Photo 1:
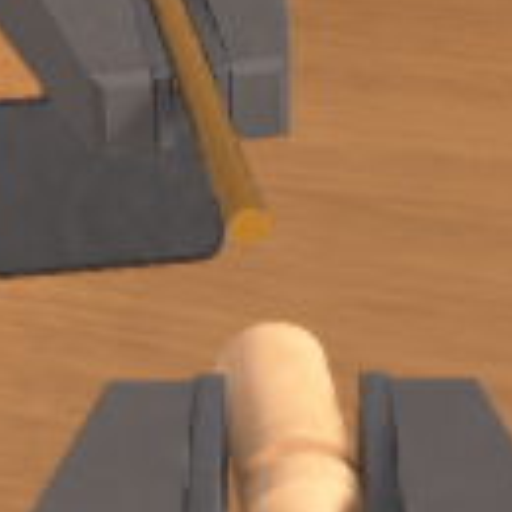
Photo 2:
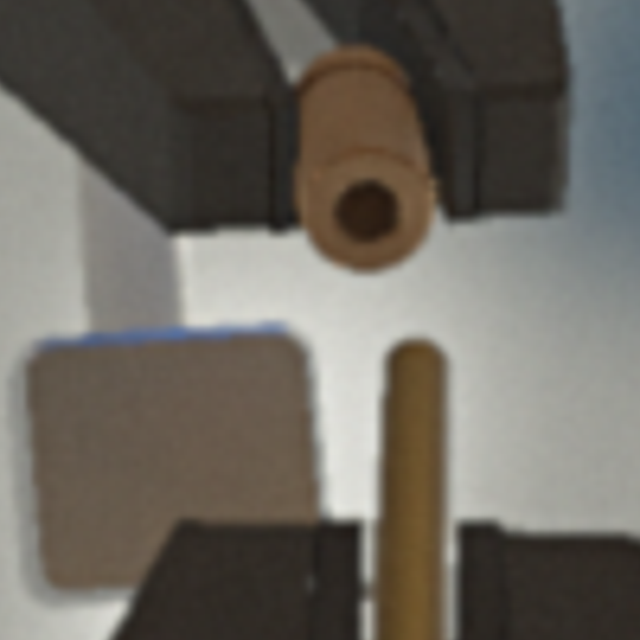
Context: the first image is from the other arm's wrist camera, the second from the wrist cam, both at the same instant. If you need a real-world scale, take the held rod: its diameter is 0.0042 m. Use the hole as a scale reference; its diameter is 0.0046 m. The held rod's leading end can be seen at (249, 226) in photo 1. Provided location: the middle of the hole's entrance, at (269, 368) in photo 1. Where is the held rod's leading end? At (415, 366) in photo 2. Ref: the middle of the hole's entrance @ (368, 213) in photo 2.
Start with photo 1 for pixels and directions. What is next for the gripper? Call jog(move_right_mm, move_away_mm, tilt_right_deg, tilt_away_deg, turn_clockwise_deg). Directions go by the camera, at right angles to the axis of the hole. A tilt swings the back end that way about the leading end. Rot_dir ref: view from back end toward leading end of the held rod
jog(-1.2, -0.7, 4, 6, 0)
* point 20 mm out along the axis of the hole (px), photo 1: (242, 253)
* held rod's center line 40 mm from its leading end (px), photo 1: (178, 39)
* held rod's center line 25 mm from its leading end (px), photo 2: (408, 604)
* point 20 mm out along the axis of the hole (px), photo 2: (387, 332)
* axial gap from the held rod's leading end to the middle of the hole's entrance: 26 mm
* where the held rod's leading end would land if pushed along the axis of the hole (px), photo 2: (386, 207)
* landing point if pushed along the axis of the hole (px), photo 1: (284, 371)
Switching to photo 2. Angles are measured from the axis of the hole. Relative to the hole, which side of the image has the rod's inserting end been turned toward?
Right
